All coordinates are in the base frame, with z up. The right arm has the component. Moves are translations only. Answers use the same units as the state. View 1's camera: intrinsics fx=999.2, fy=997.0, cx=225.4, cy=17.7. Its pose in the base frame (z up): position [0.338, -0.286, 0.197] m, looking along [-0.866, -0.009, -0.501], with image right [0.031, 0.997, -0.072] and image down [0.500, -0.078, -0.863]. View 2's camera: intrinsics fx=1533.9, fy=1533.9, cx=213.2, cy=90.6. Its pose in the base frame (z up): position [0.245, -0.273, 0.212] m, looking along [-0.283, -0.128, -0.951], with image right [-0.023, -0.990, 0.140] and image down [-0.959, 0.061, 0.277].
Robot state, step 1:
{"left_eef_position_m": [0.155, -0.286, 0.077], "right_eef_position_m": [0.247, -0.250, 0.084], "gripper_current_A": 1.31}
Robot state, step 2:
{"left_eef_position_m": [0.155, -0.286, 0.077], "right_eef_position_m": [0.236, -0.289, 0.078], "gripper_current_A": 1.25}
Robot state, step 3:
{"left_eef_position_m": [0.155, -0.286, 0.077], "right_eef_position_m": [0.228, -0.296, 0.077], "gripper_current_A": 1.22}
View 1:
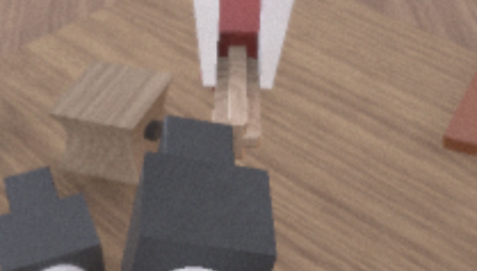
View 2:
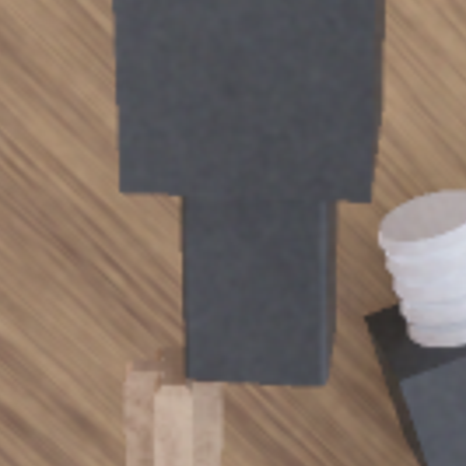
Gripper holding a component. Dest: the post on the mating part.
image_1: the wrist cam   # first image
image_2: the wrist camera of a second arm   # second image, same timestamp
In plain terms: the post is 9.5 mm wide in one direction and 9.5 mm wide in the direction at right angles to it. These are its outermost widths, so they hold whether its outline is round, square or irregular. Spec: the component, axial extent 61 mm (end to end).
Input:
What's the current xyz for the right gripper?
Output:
[0.228, -0.296, 0.077]
